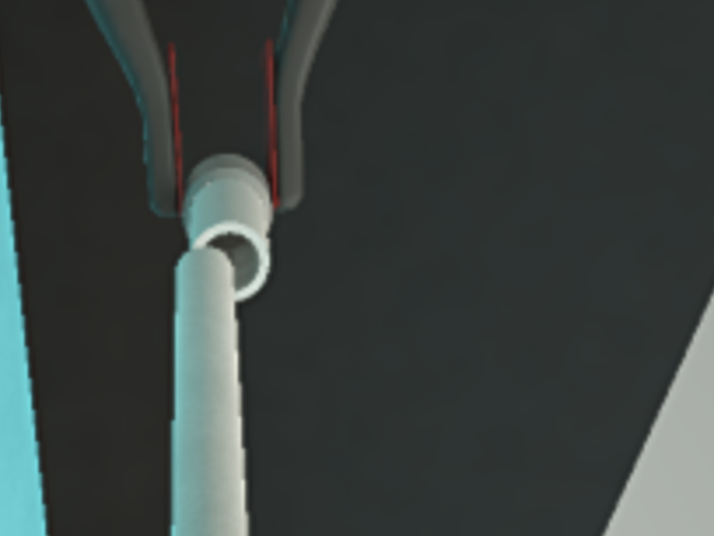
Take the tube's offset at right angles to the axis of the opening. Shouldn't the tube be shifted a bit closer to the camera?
No
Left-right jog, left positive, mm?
-4 mm
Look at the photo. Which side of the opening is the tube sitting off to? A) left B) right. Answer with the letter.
A
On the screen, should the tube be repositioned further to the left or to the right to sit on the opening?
It should be repositioned further to the right.
